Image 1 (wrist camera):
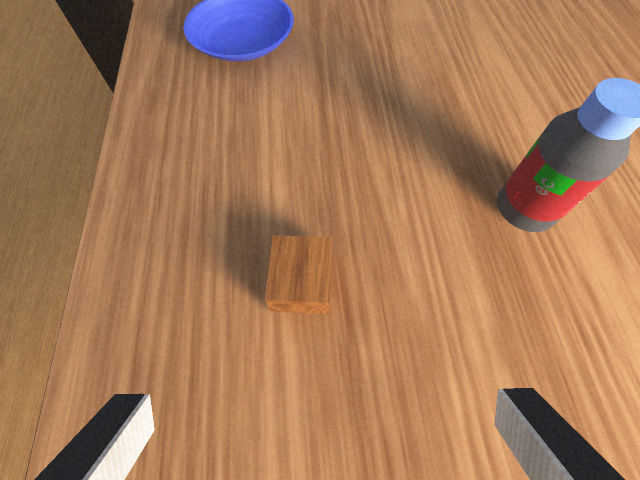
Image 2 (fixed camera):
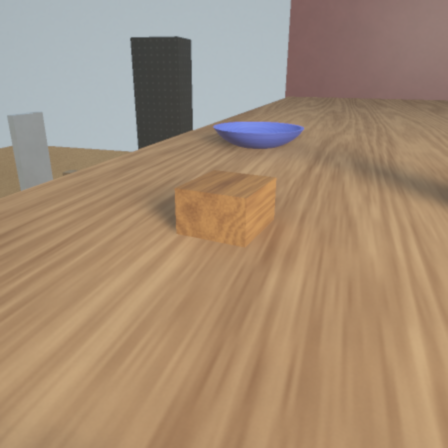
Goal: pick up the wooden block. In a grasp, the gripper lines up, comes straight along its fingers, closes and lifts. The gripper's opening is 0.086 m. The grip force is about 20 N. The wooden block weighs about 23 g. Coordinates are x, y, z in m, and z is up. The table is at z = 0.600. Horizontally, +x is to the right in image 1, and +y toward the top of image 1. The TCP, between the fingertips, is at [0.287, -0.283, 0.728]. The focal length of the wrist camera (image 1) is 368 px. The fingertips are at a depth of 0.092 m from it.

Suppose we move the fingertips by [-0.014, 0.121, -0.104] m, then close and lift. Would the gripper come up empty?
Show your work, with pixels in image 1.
Open fingertips: [236, 215] and [367, 213]
Their height above the table: 0.024 m
Way in: clear.
Between the pads: nothing. They close 0.006 m to the side of it.
Answer: Yes.

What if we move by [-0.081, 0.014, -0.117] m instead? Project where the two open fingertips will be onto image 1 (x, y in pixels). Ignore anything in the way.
[100, 393] and [255, 391]

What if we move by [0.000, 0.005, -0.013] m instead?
[175, 394] and [472, 389]

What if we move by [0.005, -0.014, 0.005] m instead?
[154, 478] and [540, 473]

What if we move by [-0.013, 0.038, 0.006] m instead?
[127, 262] and [429, 258]

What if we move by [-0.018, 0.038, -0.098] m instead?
[208, 341] and [369, 338]

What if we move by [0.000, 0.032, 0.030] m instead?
[125, 242] and [520, 236]
